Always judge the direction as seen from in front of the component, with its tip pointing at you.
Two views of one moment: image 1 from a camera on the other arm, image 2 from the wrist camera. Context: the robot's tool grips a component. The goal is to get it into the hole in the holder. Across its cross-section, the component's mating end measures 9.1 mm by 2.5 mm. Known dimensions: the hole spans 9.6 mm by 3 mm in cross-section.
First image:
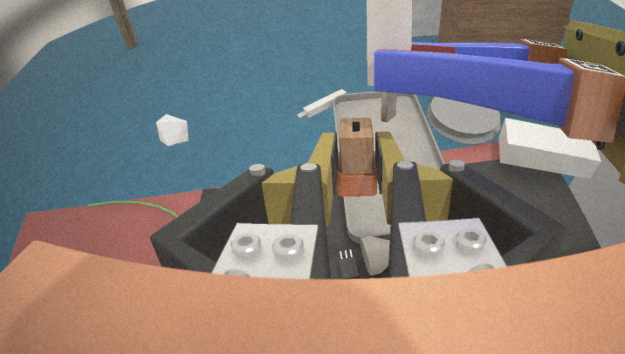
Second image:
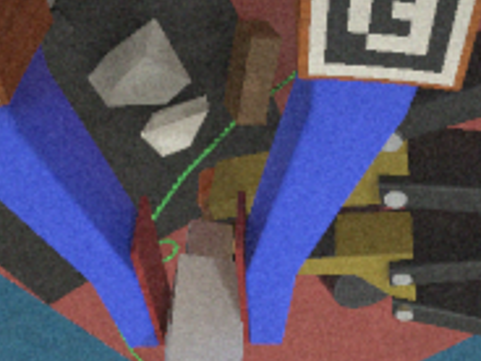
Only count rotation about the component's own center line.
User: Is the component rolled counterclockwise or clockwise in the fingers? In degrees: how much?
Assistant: 16° counterclockwise

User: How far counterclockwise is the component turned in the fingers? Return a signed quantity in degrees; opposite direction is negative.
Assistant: 16
